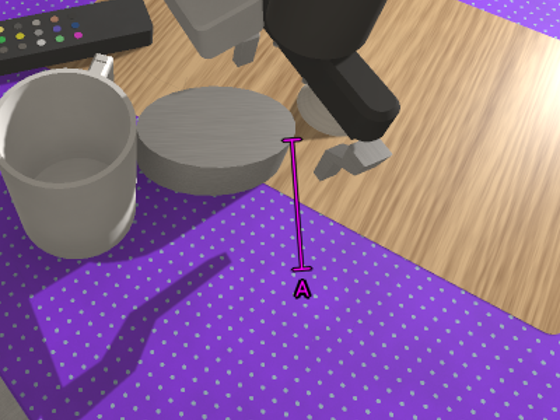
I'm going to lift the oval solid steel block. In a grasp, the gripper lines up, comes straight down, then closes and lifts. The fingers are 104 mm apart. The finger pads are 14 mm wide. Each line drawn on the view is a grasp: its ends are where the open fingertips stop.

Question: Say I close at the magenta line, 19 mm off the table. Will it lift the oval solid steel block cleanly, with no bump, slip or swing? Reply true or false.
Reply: false
